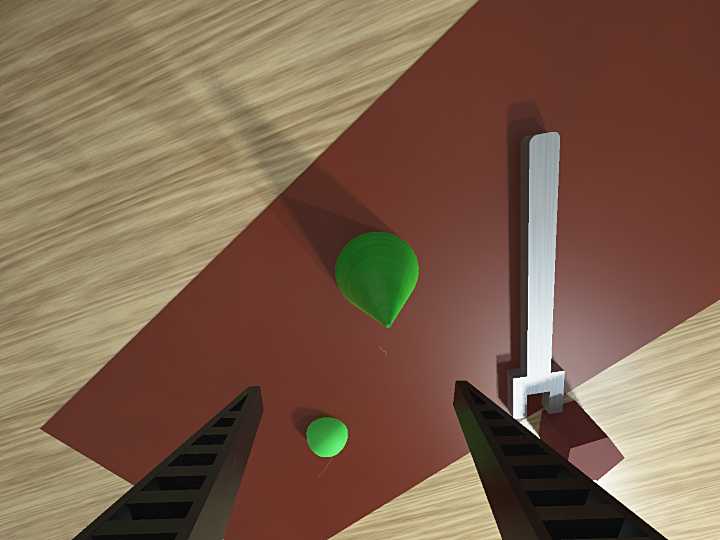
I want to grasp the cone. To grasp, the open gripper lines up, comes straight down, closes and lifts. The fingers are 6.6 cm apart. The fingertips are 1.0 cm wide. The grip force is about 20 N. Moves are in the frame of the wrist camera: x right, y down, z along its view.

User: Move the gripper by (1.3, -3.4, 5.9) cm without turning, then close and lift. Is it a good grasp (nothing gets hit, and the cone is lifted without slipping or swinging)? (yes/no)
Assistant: yes
